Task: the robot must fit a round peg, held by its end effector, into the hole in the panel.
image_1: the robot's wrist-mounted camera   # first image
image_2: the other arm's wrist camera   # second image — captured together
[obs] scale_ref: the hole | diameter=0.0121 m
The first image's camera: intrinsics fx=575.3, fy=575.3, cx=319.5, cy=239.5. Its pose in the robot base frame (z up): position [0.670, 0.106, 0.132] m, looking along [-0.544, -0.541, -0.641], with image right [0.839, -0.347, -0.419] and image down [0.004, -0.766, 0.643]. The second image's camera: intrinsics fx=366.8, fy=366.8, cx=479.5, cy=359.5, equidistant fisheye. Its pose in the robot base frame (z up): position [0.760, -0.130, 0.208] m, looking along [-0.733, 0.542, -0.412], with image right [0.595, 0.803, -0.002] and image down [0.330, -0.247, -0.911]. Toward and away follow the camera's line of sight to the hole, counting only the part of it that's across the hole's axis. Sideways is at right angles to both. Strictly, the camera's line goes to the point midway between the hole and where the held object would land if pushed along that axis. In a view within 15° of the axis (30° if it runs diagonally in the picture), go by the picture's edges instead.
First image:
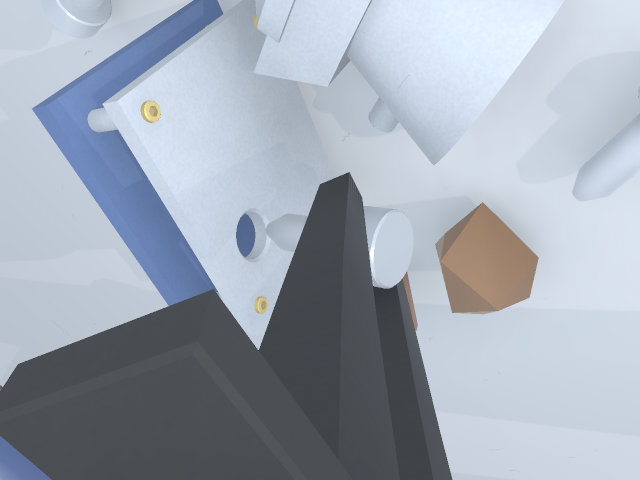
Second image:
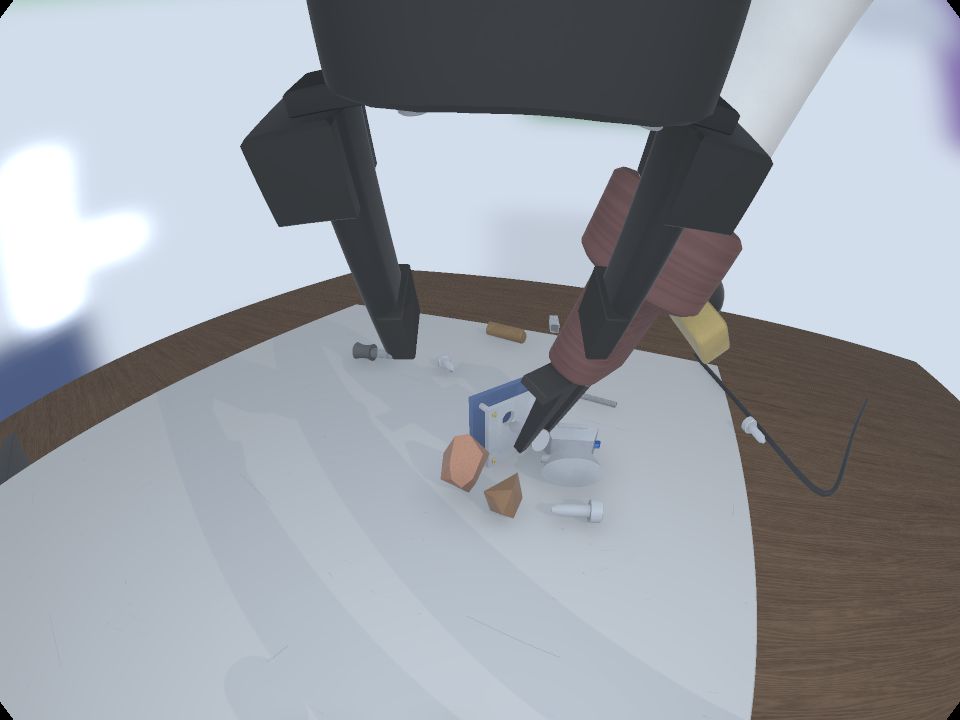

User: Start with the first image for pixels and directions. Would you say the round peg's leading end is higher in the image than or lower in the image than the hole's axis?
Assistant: higher
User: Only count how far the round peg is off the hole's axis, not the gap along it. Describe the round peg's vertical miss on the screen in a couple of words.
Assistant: Too far up
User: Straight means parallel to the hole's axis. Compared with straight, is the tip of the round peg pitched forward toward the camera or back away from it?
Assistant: The tip is pitched back away from the camera.
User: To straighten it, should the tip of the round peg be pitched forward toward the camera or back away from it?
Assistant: The tip should be pitched forward toward the camera.
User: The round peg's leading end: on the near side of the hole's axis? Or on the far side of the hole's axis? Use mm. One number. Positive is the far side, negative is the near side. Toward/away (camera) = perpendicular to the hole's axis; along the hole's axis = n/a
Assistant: 3
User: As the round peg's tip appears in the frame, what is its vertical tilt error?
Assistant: Tip tilted up
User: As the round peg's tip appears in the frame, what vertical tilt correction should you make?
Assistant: Tip tilted down
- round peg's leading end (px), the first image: (271, 229)
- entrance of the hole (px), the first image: (254, 235)
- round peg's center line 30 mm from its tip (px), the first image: (369, 245)
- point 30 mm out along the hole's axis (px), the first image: (357, 235)
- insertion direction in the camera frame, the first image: [-0.84, 0.00, 0.54]
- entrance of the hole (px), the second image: (509, 418)
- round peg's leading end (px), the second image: (510, 424)
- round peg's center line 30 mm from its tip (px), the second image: (535, 437)
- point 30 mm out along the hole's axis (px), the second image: (534, 435)
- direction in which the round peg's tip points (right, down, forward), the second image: [-0.56, -0.20, 0.81]
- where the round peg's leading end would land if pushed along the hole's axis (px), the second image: (507, 422)
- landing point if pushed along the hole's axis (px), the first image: (262, 229)
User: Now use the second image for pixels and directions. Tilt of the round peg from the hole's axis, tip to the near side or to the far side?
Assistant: far side
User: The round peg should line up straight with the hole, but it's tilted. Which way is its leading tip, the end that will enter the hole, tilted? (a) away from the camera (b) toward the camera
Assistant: a
